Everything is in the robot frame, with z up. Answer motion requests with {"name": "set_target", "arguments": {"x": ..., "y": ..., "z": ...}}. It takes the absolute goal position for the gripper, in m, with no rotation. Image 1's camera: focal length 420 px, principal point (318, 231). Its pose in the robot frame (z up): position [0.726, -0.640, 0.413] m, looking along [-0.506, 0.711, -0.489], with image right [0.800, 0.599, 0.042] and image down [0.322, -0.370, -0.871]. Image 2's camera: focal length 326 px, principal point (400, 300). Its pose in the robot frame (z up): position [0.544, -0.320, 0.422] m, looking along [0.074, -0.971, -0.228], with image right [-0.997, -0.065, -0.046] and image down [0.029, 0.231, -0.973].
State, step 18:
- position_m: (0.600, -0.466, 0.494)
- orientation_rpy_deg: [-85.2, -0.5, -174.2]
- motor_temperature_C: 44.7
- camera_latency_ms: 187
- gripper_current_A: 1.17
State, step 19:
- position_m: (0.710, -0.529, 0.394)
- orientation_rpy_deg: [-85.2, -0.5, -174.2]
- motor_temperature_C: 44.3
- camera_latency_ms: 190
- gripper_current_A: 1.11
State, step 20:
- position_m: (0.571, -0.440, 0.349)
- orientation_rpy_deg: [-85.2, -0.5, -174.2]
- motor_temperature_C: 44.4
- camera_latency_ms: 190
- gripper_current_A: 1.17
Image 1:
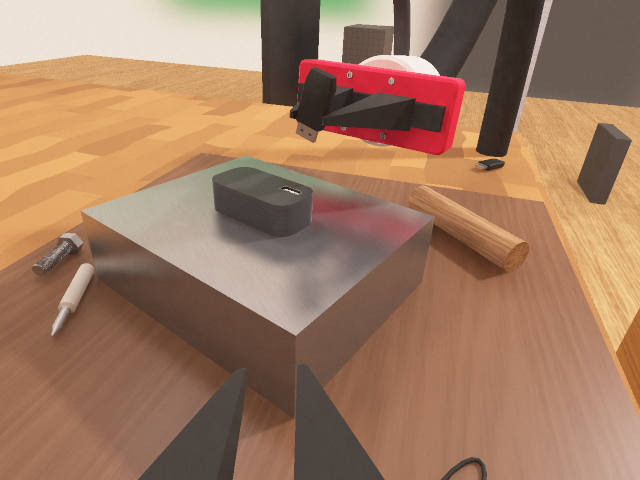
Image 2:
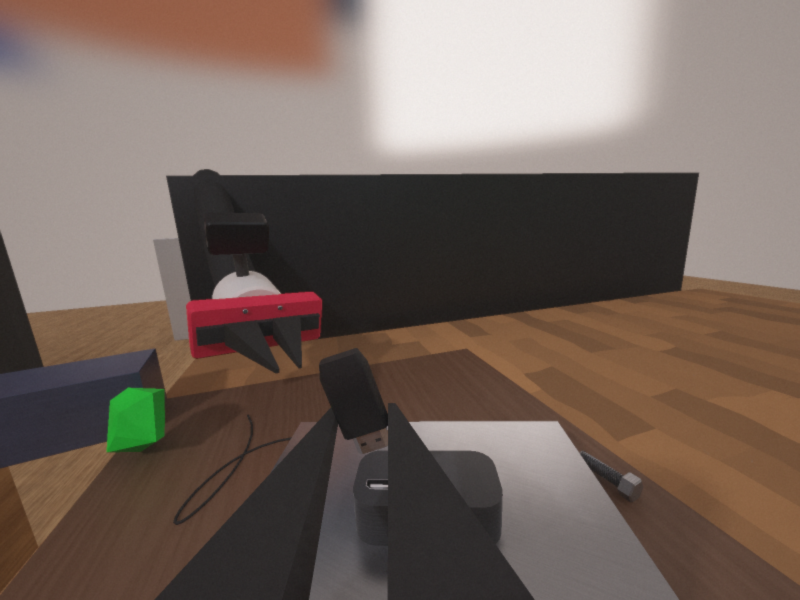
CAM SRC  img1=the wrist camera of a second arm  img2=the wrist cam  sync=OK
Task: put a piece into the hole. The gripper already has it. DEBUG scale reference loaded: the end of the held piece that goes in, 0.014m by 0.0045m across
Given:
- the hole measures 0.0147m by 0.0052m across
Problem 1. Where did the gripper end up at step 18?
(0.600, -0.466, 0.494)
